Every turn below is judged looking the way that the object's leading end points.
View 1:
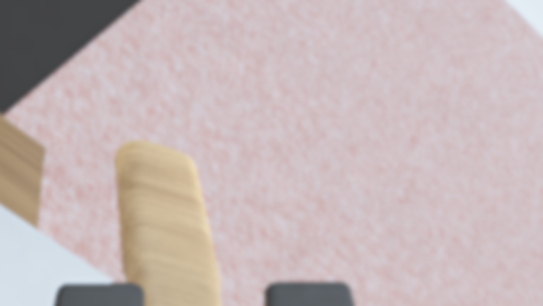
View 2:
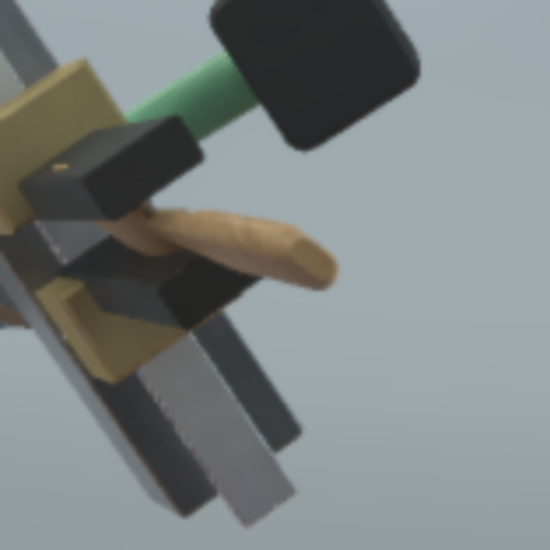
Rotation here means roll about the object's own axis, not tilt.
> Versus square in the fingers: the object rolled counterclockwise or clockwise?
Clockwise
